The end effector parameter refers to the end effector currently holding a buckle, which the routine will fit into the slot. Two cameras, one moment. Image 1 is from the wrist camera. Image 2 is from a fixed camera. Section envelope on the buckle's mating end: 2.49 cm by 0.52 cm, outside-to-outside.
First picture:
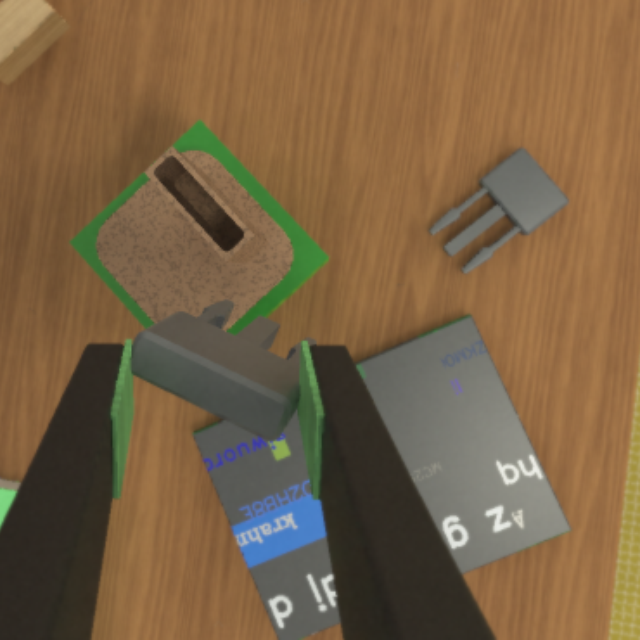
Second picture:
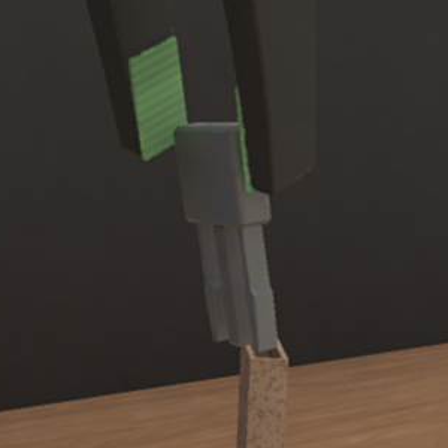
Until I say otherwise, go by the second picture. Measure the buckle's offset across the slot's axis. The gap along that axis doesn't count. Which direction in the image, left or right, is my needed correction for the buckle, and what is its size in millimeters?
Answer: Right, 5 mm
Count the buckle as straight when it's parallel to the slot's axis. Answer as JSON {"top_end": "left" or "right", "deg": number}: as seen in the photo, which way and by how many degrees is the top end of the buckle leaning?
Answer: {"top_end": "left", "deg": 10}
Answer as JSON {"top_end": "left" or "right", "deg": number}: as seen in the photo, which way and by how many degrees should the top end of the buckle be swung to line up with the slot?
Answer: {"top_end": "right", "deg": 10}
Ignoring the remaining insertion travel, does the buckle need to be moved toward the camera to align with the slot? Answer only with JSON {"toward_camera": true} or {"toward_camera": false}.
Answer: {"toward_camera": false}
